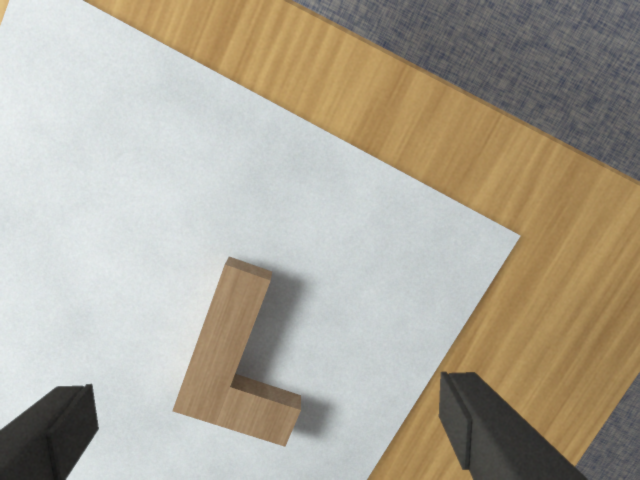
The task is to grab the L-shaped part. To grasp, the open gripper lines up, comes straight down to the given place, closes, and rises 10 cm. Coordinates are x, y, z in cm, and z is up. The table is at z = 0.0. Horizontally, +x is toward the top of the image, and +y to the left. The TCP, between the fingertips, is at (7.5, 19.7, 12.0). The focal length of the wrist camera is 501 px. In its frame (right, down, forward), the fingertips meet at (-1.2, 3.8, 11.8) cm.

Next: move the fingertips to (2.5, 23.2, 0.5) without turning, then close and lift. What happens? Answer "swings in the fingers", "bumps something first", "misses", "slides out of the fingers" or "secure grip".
secure grip

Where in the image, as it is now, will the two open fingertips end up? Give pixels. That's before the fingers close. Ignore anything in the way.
(130, 363) and (299, 358)

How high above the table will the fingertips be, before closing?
0.5 cm

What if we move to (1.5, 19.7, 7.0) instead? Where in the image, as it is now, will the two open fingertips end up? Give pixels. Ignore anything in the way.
(170, 474) and (393, 465)
